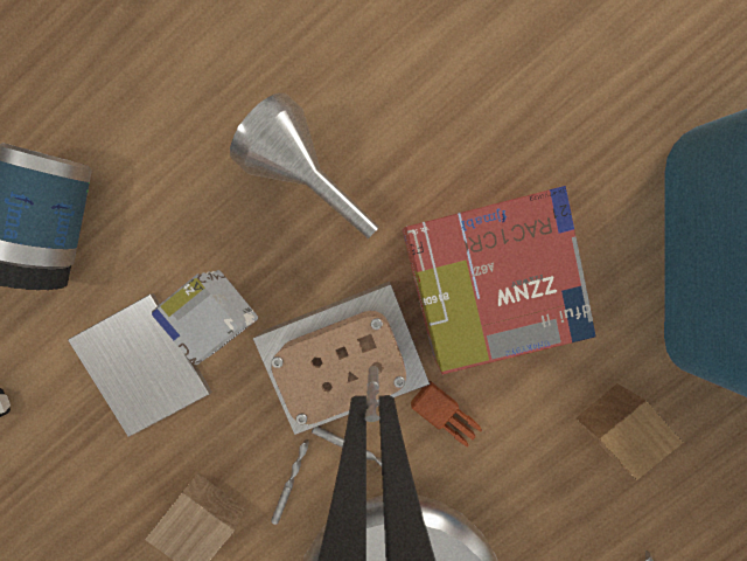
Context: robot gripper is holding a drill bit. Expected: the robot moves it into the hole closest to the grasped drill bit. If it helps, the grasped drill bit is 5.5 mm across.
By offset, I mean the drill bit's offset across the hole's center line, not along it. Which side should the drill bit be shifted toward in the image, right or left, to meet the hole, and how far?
Right, 1.7 mm
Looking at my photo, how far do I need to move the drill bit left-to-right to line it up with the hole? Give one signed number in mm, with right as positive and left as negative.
+1.7 mm
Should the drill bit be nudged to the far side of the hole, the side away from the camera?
Yes
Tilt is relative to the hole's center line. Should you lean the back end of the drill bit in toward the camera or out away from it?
away
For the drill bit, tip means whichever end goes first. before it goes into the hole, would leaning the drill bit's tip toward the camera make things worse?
no
